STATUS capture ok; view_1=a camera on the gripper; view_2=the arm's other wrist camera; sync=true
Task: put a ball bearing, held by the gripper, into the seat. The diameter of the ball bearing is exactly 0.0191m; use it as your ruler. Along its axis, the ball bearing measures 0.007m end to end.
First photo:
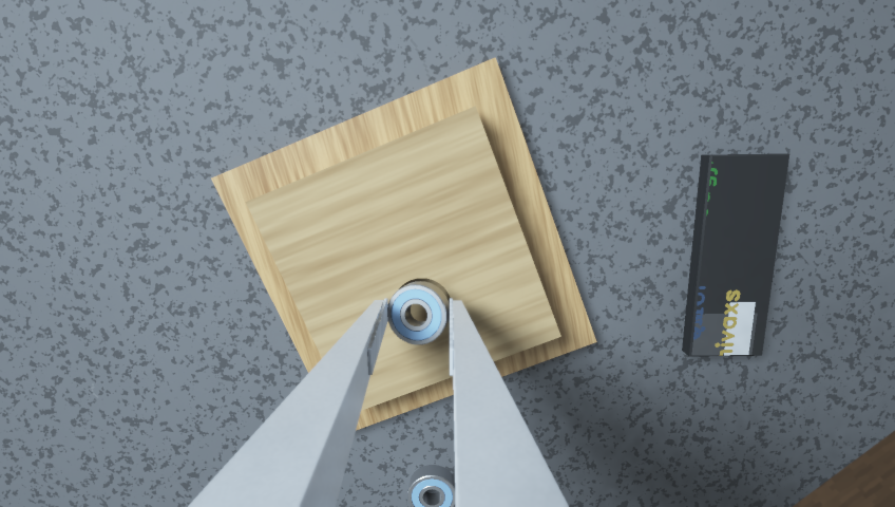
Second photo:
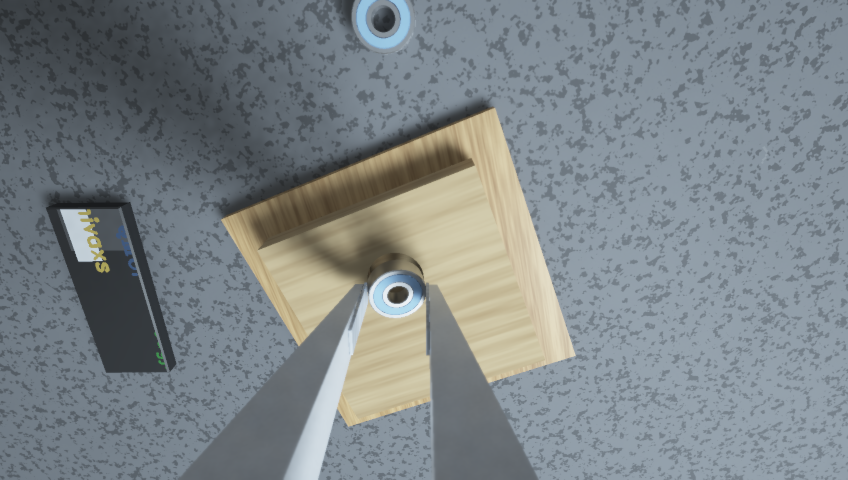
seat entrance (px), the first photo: (422, 306)
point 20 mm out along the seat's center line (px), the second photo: (391, 308)

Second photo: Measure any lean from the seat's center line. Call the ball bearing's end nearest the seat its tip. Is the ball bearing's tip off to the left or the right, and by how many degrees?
The left, 12°

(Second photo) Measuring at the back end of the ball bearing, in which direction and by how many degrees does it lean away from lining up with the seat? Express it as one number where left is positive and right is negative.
-12°
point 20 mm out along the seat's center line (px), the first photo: (418, 328)

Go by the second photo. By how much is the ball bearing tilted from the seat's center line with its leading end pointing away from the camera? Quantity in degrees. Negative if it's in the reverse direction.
-5

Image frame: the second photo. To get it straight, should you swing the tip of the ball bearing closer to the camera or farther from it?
farther
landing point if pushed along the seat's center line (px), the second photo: (396, 278)
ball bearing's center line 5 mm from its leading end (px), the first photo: (417, 313)
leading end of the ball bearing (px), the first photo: (421, 310)
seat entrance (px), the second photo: (395, 278)
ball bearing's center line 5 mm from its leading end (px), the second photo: (397, 292)
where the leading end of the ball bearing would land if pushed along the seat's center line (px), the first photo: (421, 306)
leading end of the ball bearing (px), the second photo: (395, 283)
